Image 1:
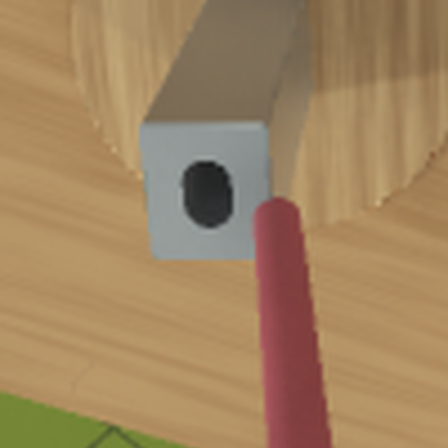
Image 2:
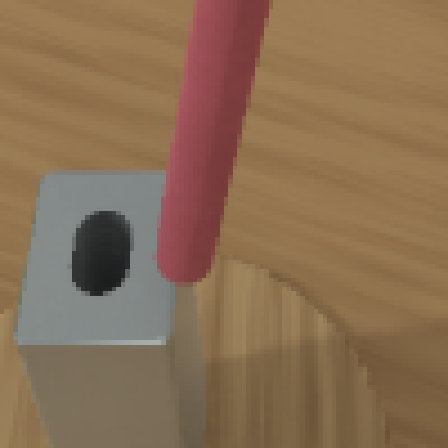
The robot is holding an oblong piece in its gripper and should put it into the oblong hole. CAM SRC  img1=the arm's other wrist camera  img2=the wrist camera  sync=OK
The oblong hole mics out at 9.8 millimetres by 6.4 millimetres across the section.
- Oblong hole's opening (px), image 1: (207, 194)
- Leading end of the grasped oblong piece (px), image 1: (277, 230)
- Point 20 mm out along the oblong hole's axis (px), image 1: (179, 272)
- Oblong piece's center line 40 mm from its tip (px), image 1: (296, 419)
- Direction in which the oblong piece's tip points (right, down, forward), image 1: [-0.16, -0.41, 0.90]
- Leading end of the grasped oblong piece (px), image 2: (185, 242)
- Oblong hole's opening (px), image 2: (101, 251)
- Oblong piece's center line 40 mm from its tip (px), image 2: (231, 5)
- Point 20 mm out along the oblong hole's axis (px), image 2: (81, 151)
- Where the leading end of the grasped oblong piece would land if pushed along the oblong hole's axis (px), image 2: (188, 270)
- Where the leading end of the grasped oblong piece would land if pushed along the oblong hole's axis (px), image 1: (282, 208)

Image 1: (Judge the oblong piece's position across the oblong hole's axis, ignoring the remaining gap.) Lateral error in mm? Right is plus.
9.8 mm

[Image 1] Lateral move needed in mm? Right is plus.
-9.8 mm

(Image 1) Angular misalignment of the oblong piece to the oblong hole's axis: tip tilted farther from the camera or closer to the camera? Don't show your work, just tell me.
Farther

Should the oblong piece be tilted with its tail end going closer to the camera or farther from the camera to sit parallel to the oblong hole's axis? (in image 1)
Farther

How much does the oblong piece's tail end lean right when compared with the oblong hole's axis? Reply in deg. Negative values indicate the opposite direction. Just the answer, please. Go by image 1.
+8

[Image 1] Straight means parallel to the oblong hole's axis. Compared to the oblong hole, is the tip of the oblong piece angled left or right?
Left.
